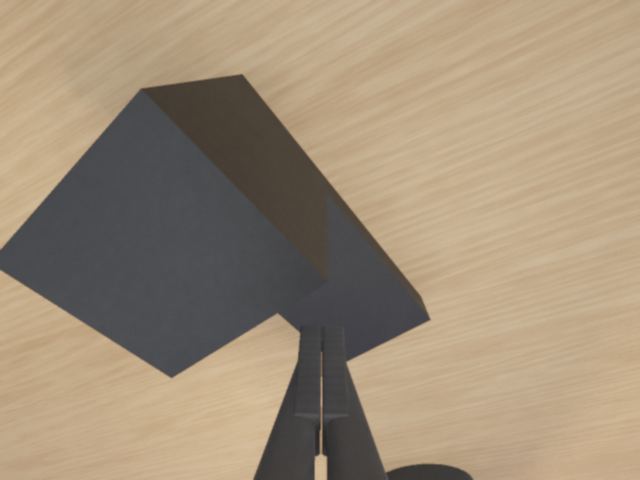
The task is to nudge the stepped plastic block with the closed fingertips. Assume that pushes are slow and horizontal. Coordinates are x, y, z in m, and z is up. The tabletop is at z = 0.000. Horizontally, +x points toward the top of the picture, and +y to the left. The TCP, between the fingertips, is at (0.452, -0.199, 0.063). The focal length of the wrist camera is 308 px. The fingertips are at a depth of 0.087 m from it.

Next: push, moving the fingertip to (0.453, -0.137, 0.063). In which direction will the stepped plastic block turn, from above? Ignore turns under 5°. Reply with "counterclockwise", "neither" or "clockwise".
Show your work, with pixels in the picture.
The push goes from (321, 345) to (103, 338).
In the picture, it goes mostly left.
The center of mass is at (256, 235). Projected to the push's height, it's at (230, 302).
The push's line passes below the center of mass.
Pushing left, below the center of mass, turns it clockwise.
Answer: clockwise

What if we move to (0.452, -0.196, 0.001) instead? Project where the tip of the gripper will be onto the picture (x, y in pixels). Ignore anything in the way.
(318, 236)

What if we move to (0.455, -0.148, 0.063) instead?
(141, 334)

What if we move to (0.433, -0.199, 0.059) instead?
(321, 373)
